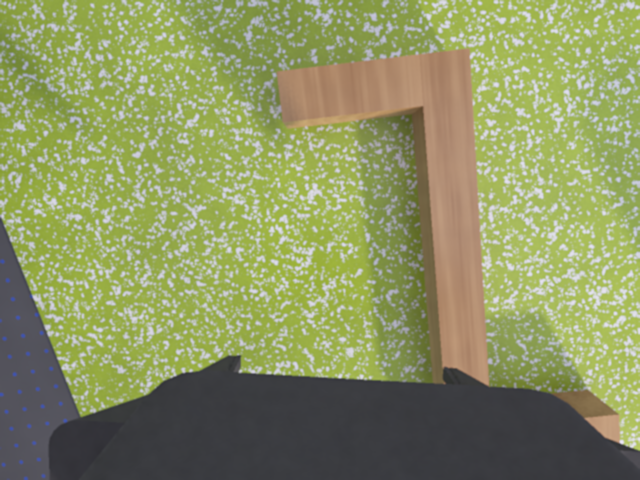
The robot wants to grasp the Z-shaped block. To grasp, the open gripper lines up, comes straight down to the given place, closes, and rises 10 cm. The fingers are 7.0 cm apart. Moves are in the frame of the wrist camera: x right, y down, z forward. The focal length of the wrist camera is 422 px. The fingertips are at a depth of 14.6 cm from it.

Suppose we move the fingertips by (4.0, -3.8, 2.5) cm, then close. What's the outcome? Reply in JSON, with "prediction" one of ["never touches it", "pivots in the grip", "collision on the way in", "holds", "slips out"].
{"prediction": "holds"}
